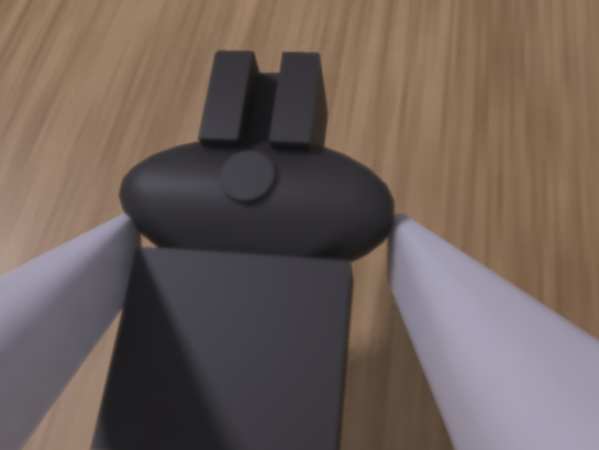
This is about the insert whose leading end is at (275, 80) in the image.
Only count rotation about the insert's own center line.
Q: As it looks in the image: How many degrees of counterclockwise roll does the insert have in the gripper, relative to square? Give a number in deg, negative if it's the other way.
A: 6
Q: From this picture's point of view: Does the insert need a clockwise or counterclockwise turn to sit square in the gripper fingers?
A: clockwise
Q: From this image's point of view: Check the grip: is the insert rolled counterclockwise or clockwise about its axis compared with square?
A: counterclockwise
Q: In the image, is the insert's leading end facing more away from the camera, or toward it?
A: away
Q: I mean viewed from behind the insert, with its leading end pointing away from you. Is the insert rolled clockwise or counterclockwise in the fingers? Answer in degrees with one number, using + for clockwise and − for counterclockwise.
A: -6
